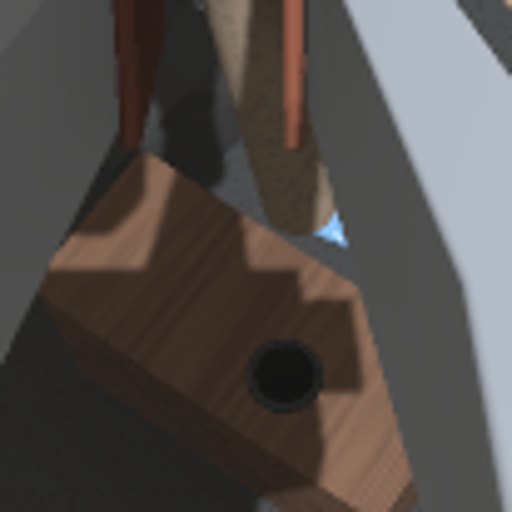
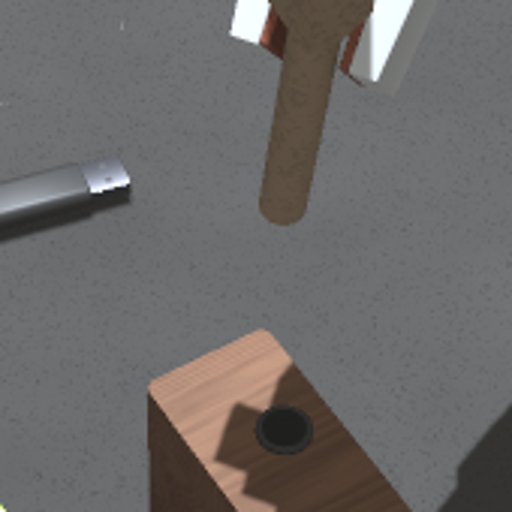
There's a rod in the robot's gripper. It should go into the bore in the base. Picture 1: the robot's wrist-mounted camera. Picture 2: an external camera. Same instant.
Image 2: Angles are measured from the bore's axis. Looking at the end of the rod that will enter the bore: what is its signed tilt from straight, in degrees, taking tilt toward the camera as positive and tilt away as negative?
-10.1°

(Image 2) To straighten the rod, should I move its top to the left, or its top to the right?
Top to the left

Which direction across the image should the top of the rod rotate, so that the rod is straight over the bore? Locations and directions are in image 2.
Left

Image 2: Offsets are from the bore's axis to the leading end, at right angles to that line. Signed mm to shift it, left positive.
-4.3 mm
